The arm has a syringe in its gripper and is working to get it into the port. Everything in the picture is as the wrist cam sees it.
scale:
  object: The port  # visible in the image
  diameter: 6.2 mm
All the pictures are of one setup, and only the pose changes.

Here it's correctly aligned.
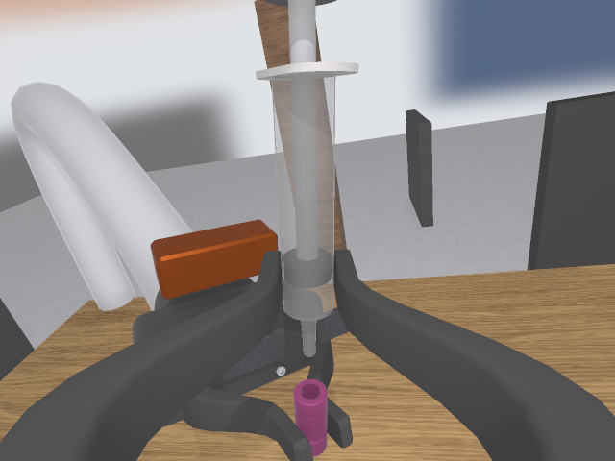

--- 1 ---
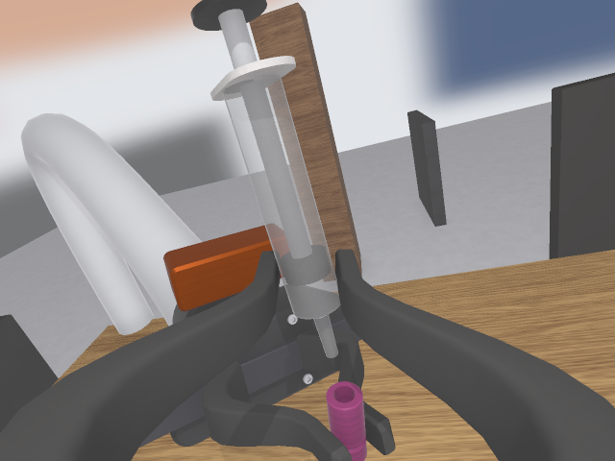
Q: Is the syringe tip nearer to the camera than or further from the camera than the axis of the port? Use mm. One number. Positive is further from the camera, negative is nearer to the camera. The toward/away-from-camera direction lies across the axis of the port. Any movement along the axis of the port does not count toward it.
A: 4.4

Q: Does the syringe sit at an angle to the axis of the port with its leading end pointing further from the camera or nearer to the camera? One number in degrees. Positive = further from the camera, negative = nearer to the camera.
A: -3

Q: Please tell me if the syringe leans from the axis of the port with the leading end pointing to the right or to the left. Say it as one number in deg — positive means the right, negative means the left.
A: 9
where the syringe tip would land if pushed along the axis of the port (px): x=335, y=383

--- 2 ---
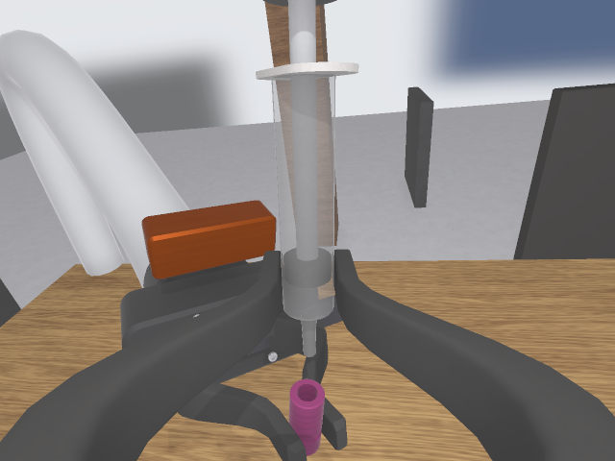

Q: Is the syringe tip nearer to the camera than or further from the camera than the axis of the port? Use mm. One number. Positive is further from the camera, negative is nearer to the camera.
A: 4.5

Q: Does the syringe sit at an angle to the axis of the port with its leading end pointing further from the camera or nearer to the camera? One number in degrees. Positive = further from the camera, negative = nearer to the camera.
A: -4

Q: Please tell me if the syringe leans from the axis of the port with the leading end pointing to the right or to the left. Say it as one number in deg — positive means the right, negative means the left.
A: 4
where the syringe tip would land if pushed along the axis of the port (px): x=307, y=380

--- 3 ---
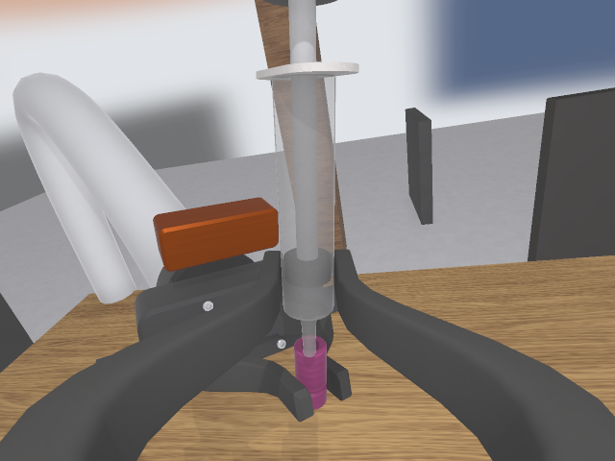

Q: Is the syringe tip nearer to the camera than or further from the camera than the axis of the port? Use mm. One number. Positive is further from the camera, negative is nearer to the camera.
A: -7.5

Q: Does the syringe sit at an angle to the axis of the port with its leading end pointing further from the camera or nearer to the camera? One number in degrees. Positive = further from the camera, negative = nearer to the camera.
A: 0

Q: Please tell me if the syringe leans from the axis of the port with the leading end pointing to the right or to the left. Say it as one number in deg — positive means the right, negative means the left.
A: 0
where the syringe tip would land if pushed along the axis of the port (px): x=309, y=361

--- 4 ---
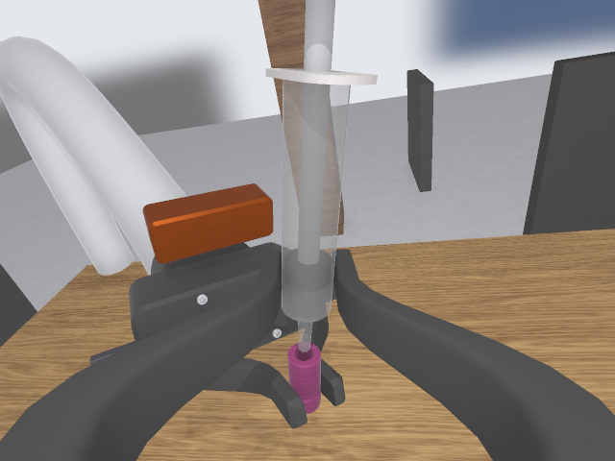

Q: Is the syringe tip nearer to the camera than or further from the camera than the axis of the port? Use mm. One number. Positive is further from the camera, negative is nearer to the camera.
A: -2.2

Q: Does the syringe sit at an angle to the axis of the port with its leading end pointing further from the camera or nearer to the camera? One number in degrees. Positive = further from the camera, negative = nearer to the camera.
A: 0

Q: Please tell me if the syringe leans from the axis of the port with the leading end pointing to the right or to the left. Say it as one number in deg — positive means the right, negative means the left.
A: -3
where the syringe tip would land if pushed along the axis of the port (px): x=304, y=358

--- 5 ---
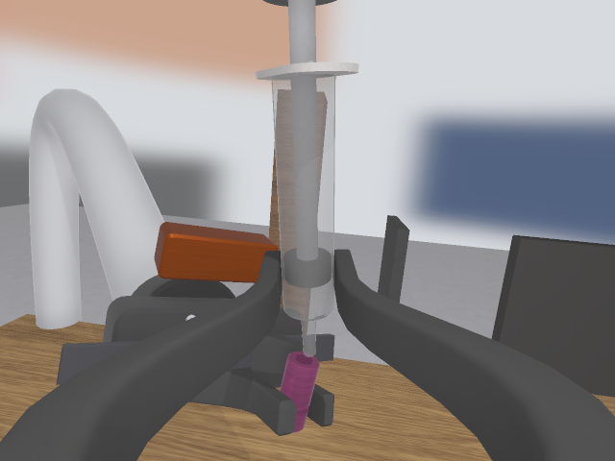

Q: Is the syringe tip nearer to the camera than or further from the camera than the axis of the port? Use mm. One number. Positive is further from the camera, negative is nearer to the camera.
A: -7.9

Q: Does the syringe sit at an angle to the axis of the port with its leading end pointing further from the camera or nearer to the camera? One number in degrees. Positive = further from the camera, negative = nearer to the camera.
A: 16

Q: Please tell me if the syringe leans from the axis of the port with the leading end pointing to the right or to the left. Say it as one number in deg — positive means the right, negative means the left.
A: 12
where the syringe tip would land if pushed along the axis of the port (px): x=304, y=372

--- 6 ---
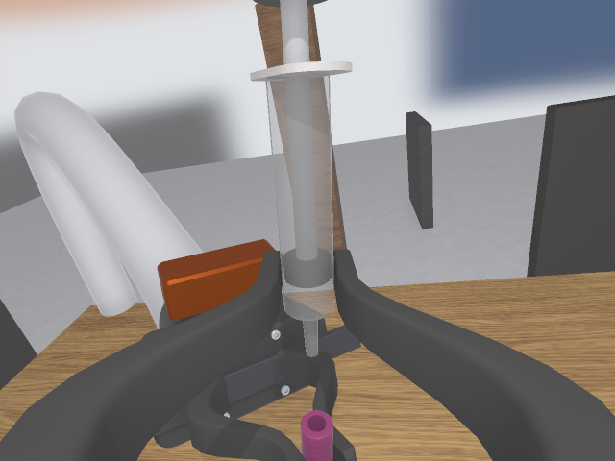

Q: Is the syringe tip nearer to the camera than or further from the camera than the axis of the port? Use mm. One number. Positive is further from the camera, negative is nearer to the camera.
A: 1.2

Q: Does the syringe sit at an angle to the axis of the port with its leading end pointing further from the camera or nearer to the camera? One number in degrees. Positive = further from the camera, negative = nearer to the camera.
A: 0

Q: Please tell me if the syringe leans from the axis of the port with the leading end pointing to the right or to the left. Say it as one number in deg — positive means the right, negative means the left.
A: 2
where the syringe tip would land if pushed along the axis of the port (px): x=313, y=420

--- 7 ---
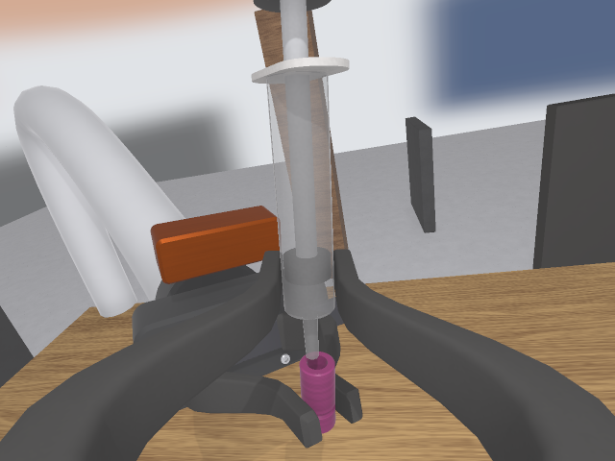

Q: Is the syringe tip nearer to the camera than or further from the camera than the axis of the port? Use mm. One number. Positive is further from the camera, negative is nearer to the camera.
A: -0.4

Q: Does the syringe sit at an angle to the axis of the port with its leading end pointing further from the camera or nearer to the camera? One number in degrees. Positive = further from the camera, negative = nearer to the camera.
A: -2

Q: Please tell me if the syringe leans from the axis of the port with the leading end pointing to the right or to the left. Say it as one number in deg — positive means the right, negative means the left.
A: 1
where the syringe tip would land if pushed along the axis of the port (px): x=312, y=363
